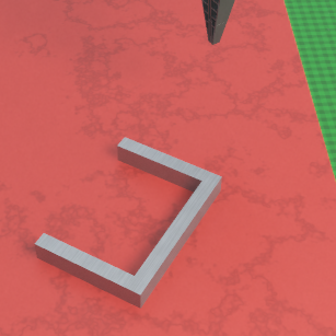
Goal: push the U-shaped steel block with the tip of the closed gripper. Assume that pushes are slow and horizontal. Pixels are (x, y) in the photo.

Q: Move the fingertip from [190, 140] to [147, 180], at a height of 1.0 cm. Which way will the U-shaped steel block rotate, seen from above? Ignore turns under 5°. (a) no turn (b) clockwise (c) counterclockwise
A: c
